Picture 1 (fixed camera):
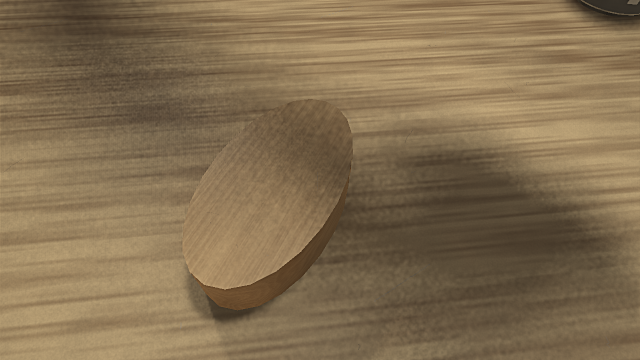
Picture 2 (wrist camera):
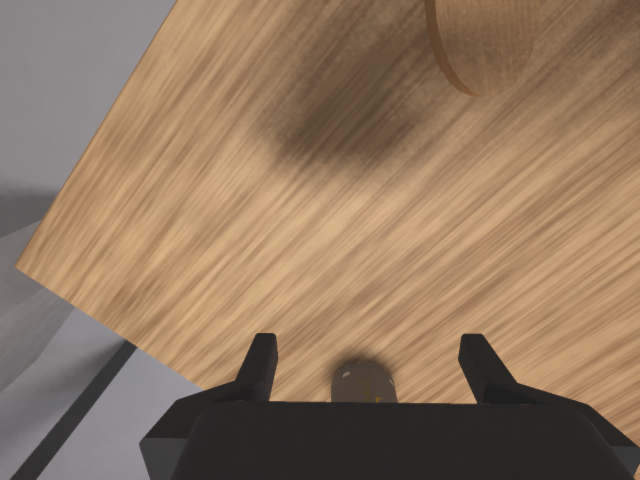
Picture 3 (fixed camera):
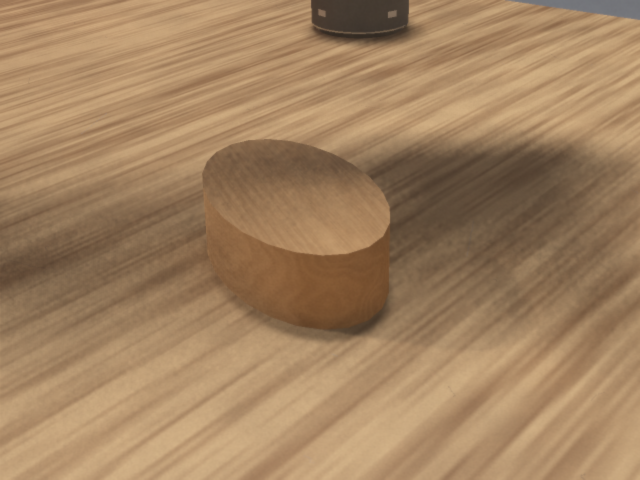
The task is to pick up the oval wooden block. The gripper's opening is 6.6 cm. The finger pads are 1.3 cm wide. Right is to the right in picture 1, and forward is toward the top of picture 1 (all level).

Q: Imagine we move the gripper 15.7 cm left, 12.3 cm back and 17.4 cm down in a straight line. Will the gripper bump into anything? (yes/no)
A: yes
